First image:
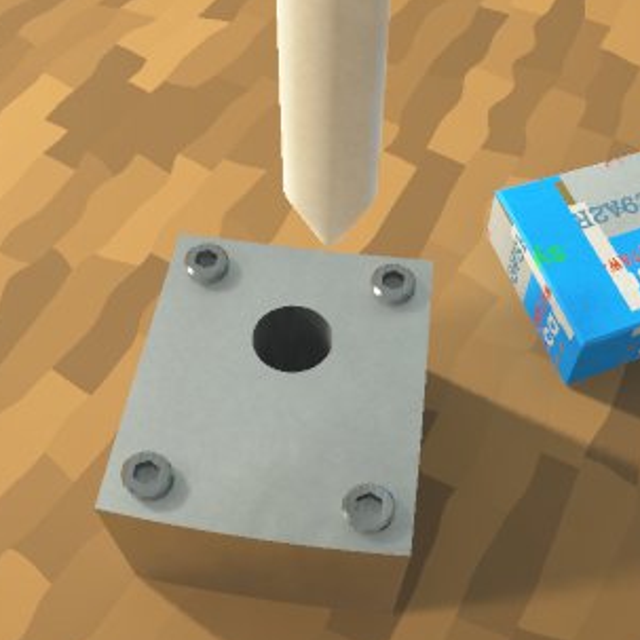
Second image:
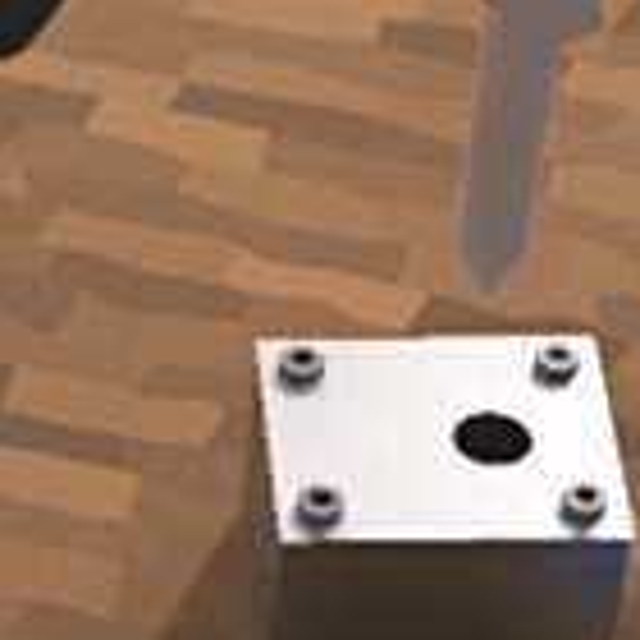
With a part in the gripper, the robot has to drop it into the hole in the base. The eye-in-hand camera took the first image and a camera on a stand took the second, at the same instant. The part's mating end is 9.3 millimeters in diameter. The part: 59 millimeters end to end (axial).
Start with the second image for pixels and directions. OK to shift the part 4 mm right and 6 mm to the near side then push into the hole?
No. That move goes the wrong way. Move the part 4 mm right and 6 mm to the far side. Then push it straight in.
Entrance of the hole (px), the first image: (292, 338)
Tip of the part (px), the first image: (330, 236)
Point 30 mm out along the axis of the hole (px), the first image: (286, 195)
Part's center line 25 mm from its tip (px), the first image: (332, 55)
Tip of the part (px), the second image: (484, 290)
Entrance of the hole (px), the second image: (492, 439)
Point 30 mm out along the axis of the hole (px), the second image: (519, 262)
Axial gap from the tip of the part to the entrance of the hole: 30 mm
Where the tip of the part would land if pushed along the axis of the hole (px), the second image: (458, 468)
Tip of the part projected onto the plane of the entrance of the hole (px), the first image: (328, 375)
